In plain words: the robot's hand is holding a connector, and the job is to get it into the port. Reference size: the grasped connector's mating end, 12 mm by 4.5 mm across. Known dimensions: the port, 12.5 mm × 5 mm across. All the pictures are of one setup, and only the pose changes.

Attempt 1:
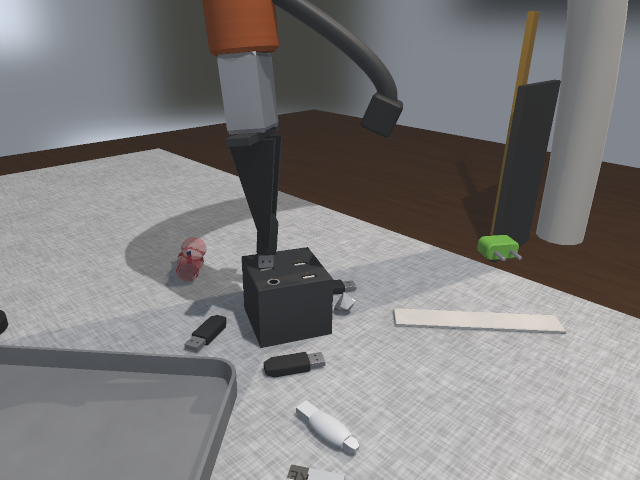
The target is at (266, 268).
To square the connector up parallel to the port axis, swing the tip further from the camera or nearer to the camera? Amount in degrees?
3° further

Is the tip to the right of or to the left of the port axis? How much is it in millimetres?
0.5 mm left

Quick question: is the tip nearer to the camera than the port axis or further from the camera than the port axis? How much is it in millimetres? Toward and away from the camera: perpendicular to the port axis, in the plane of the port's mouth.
1.7 mm further

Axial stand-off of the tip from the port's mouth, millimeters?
0.7 mm

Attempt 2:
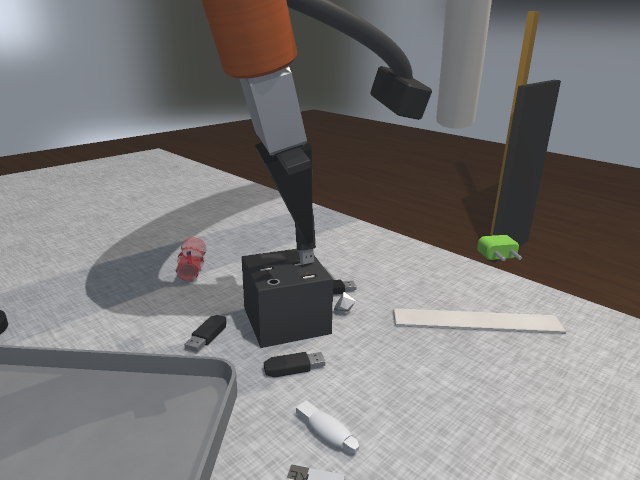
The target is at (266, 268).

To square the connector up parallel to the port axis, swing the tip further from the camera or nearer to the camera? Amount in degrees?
16° further

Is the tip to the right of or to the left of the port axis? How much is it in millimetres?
34.1 mm right

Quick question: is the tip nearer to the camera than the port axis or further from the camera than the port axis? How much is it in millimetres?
4.7 mm further

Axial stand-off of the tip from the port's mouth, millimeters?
1.9 mm

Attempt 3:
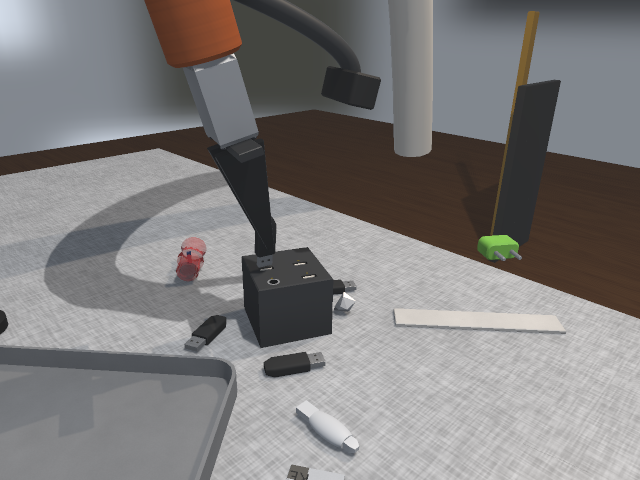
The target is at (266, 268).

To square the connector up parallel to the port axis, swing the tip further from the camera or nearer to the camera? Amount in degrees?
11° nearer

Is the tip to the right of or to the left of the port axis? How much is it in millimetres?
1.3 mm left

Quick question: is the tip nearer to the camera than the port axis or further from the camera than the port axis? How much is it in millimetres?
1.0 mm nearer

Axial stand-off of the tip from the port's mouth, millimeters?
4.0 mm

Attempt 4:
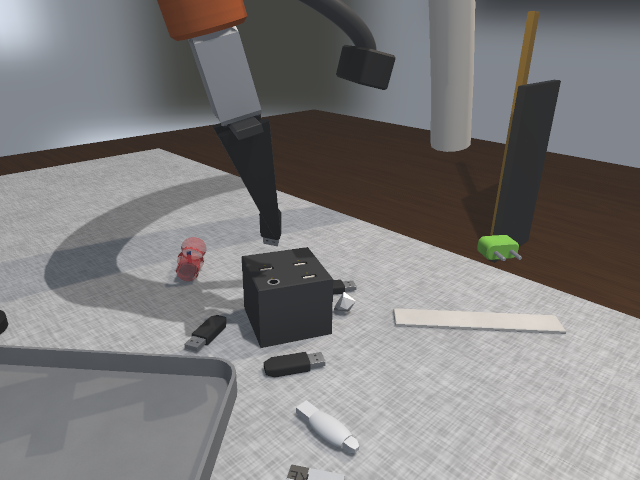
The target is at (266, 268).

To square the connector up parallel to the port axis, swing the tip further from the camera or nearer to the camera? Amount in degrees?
32° nearer

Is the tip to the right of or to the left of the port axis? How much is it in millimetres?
4.7 mm right

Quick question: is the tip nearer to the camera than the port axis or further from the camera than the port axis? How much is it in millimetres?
1.1 mm further

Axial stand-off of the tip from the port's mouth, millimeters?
22.4 mm

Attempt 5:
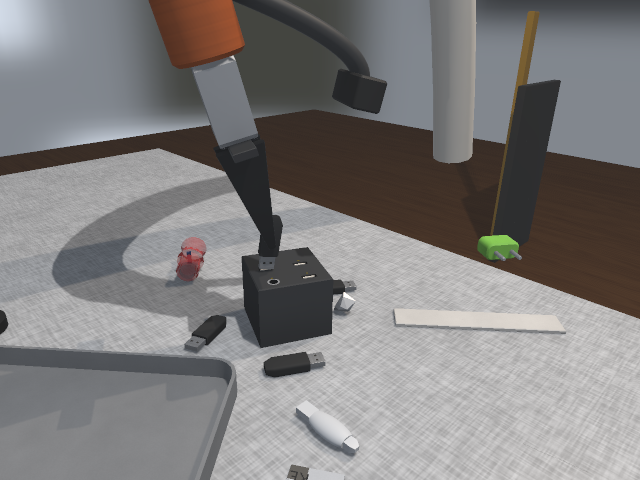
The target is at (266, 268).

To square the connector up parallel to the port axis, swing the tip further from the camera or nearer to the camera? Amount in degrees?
0°

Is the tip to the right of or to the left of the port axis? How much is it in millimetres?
0.1 mm left

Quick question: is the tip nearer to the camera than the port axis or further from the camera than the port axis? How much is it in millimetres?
3.9 mm nearer

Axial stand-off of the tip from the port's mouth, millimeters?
2.7 mm

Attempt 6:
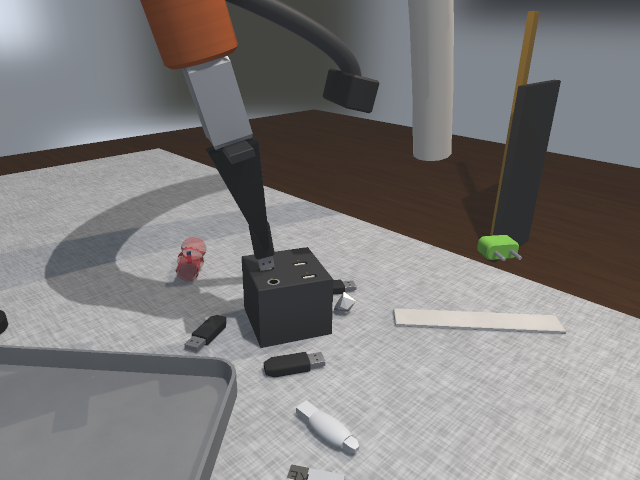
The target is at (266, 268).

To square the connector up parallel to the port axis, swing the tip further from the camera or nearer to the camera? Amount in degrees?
4° nearer

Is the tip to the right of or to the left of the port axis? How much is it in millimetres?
0.8 mm right

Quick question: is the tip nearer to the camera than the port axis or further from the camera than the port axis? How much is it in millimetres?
2.7 mm nearer

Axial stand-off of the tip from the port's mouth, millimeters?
2.1 mm

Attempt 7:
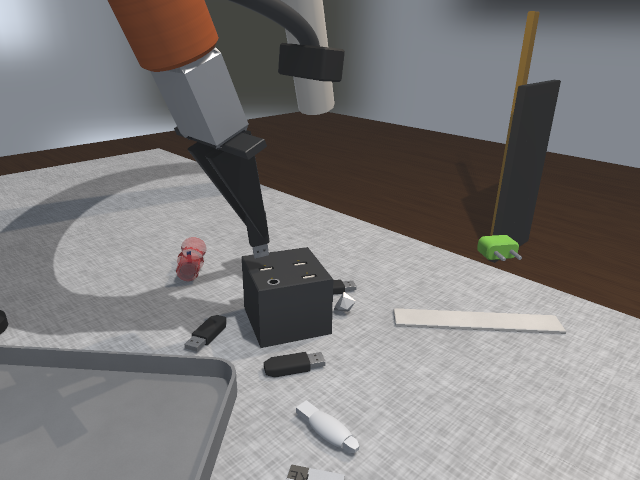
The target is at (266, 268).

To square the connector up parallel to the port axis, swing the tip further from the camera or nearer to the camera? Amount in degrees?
5° nearer

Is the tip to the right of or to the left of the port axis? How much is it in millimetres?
3.5 mm left

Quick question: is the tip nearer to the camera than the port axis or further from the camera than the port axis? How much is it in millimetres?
0.9 mm nearer

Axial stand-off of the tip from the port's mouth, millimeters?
12.3 mm

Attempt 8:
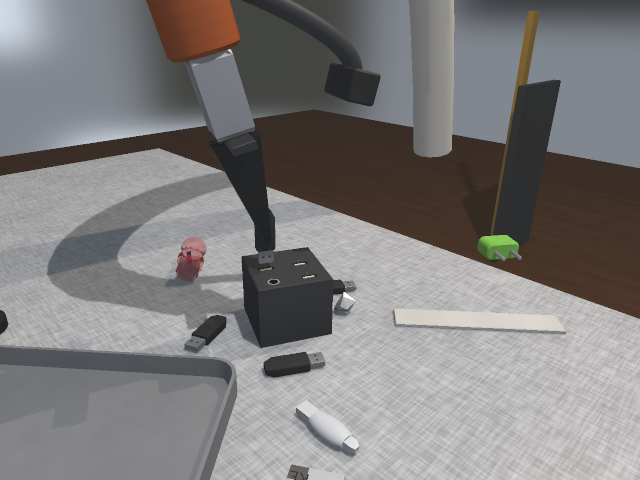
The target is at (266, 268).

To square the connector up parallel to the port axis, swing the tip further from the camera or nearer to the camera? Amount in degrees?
0°

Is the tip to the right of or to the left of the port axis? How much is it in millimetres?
0.0 mm

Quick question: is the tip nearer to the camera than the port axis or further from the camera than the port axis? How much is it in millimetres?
0.0 mm

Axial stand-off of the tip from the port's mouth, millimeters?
5.9 mm
